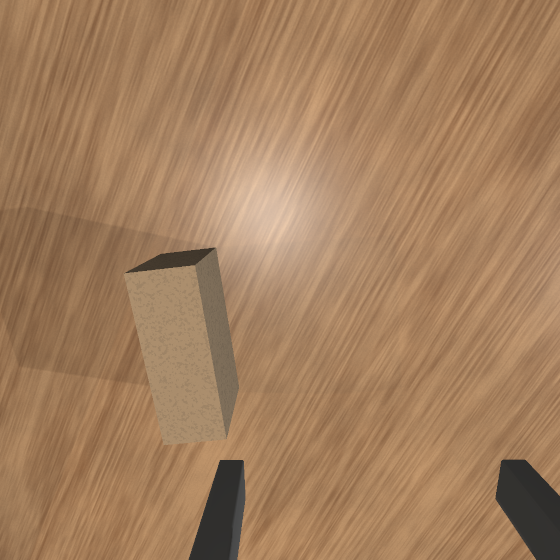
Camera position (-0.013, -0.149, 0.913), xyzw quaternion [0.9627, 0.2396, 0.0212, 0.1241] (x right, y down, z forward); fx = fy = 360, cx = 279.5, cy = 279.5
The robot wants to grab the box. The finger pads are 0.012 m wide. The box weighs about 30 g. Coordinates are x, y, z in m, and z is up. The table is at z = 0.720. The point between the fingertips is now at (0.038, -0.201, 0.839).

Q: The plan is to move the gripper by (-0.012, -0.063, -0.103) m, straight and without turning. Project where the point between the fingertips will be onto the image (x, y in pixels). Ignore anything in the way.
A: (251, 408)

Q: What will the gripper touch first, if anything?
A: The box
